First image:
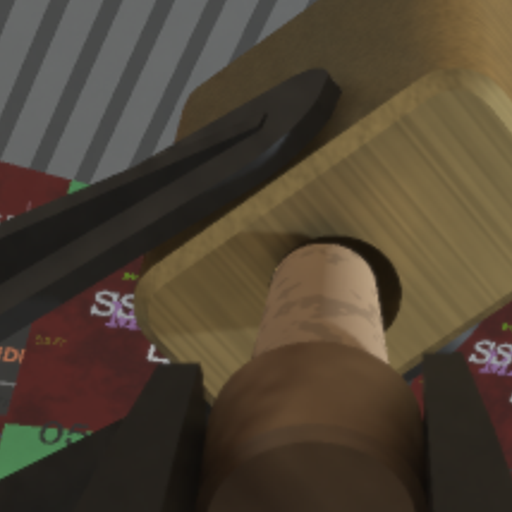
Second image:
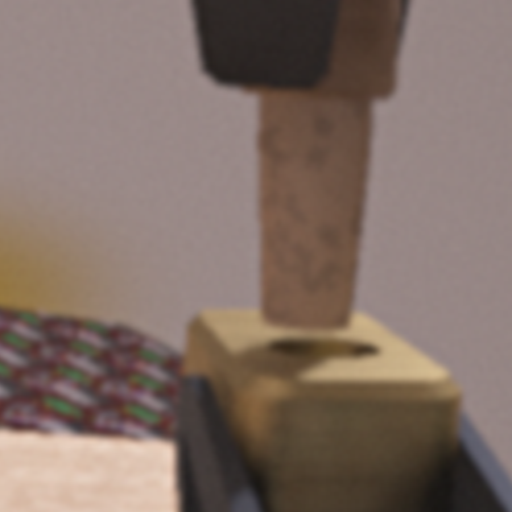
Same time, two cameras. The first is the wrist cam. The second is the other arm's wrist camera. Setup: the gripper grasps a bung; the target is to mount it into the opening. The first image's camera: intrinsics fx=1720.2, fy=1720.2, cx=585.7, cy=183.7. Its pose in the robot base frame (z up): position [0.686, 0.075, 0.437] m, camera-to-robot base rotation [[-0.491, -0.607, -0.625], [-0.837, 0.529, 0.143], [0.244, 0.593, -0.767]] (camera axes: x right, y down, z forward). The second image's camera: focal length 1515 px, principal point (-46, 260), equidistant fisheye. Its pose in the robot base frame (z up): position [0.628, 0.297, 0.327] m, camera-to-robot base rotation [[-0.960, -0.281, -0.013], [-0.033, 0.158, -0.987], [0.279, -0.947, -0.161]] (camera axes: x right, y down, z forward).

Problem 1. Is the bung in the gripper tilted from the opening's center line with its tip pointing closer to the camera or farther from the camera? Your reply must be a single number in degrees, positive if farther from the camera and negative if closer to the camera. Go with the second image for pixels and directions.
0
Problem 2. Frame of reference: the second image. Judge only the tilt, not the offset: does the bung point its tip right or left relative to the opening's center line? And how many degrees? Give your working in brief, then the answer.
Tip at (306, 323)
20 mm back along its center line: (314, 150)
If it were straight, that would be at (314, 150)
The difference has a component of 0.0 px left
At about 8.71 px/mm, that's 0.0 / 8.71 = 0.0 mm
Its back end leans asin(0.0 / 20) = 0° that way
Answer: 0 degrees
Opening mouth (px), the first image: (335, 294)
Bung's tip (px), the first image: (323, 290)
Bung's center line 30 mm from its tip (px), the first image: (315, 453)
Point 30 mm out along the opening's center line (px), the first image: (329, 454)
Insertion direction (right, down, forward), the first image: [-0.12, -0.40, 0.91]
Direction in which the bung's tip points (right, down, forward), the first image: [-0.12, -0.40, 0.91]
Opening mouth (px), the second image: (323, 347)
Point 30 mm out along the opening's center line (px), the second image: (336, 87)
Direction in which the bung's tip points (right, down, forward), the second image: [-0.02, 0.99, 0.15]
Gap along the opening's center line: 2.8 mm
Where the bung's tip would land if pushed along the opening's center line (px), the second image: (304, 346)
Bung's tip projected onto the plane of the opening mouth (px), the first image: (324, 277)
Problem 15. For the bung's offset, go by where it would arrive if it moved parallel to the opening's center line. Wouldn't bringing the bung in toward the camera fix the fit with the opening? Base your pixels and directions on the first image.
No
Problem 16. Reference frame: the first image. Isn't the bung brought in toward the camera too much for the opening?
Yes
